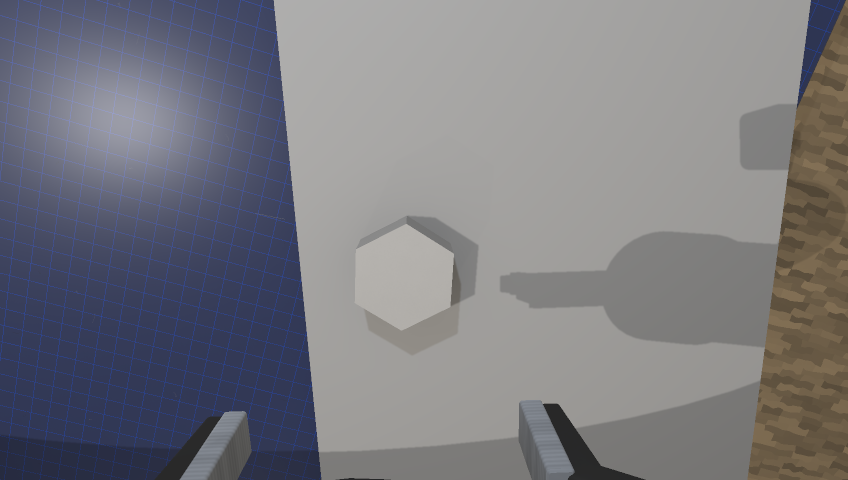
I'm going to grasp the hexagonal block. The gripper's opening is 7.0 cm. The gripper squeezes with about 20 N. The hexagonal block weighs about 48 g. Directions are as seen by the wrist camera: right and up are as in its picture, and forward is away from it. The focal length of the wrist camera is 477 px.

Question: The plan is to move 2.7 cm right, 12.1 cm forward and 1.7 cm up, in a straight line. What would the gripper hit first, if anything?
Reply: Nothing

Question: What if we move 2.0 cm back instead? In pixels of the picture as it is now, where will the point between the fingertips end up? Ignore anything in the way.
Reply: [377, 461]

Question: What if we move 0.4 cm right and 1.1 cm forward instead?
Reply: [401, 411]

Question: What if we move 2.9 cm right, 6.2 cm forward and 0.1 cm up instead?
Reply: [472, 361]

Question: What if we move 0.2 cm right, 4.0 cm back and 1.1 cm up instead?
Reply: [379, 453]

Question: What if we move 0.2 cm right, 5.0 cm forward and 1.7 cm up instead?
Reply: [401, 327]

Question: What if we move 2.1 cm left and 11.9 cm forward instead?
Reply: [362, 335]

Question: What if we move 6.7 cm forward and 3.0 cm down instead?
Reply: [398, 434]

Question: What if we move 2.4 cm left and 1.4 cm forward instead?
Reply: [304, 407]
